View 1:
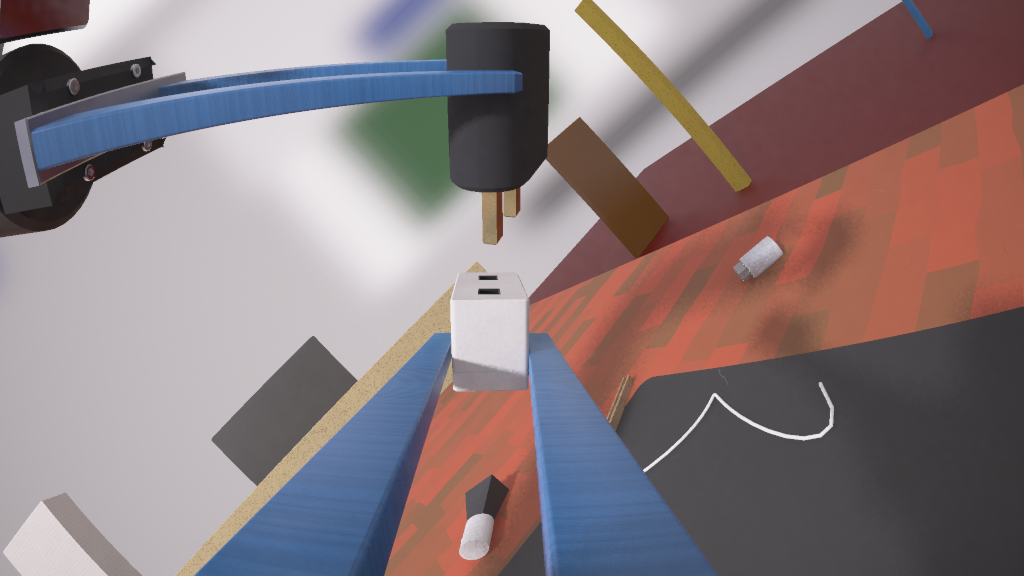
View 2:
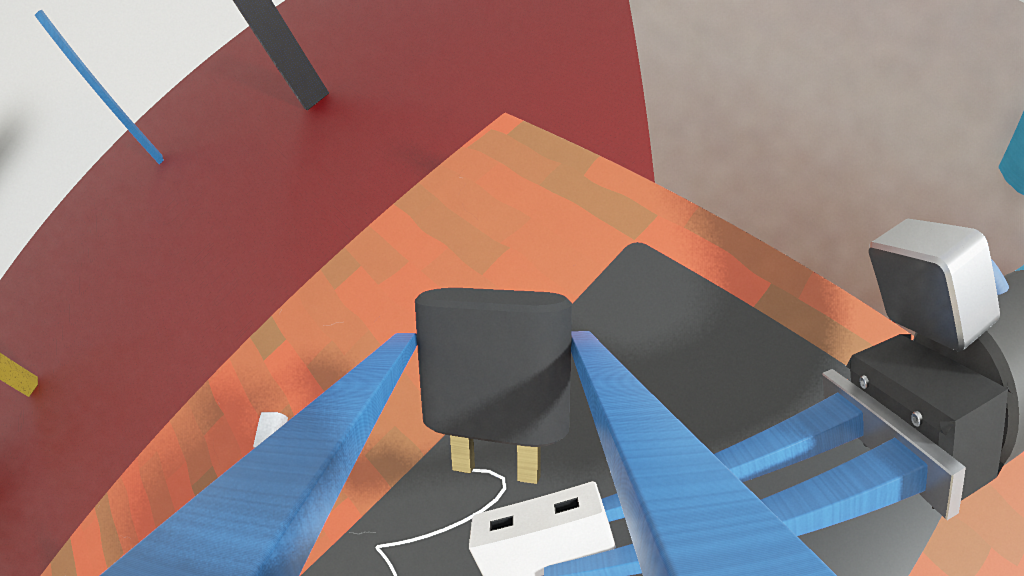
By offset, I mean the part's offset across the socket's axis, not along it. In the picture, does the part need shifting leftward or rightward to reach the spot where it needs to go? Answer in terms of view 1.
It needs shifting leftward.
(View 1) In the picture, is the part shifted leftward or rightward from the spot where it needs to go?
It's shifted rightward.
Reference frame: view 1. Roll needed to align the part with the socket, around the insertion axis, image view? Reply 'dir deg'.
ccw 17.3
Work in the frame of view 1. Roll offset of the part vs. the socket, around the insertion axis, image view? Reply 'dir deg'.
cw 17.3
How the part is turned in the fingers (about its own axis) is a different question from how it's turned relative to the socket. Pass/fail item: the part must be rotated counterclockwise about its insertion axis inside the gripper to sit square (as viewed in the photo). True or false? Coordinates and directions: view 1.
True
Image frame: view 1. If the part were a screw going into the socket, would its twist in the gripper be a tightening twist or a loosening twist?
It would be a tightening twist of 17.3 degrees.
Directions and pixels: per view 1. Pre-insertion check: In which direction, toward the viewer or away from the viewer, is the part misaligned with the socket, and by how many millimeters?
Away from the viewer, 8 mm
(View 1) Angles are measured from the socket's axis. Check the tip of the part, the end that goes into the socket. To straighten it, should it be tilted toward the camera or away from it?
Toward the camera
